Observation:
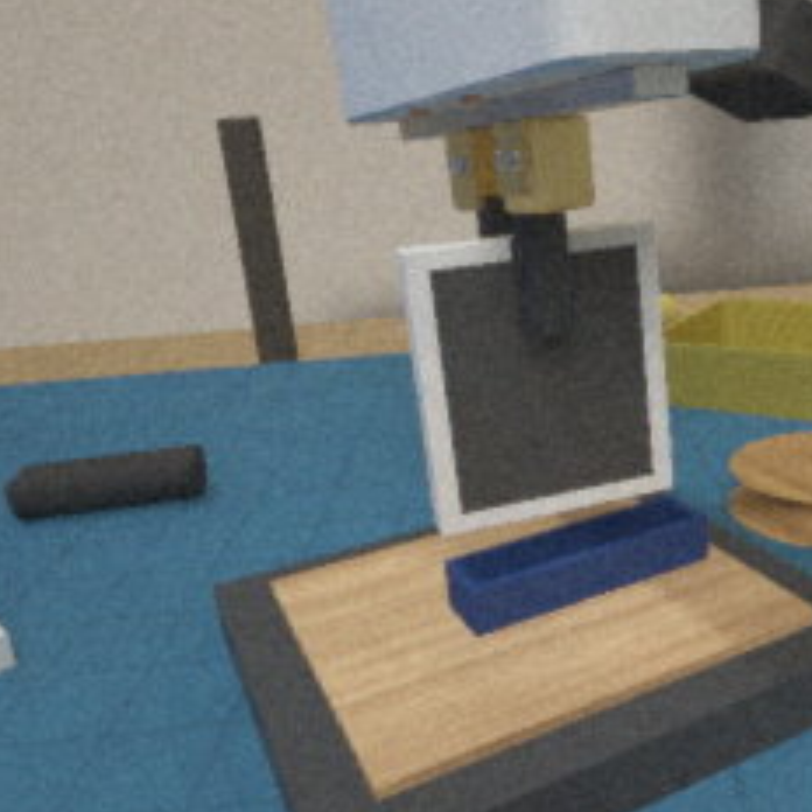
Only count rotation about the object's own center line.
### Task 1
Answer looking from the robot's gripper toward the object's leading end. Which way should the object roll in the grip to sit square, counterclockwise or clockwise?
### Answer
counterclockwise
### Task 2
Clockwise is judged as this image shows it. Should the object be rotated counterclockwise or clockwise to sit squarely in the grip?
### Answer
counterclockwise
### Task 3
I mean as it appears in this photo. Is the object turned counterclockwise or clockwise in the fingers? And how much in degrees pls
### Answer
clockwise, 10°
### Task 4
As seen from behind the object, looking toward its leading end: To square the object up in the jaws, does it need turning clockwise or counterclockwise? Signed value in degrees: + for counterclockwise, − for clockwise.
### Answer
10
